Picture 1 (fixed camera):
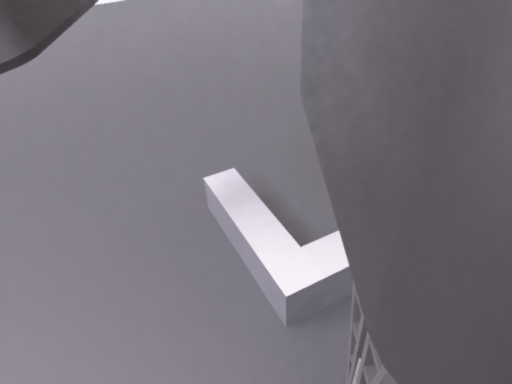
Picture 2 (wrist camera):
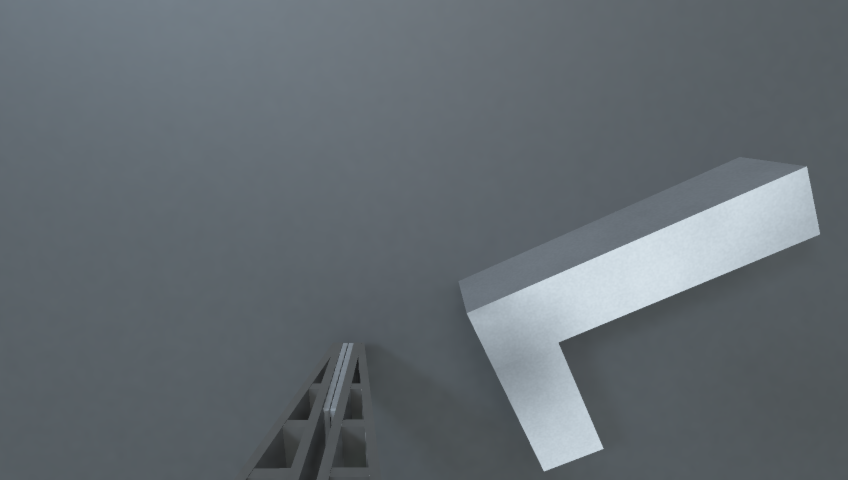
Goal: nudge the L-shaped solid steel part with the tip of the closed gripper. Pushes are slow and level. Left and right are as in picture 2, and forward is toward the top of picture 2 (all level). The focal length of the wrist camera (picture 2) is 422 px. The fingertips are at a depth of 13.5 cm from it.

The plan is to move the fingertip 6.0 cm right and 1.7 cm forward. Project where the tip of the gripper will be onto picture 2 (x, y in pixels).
[540, 307]

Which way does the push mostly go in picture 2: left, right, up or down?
right

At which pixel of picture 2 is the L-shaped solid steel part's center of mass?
[593, 301]

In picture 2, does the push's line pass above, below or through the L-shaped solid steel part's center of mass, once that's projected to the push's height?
Through it

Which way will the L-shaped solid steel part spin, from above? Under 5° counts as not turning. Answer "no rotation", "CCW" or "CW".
no rotation
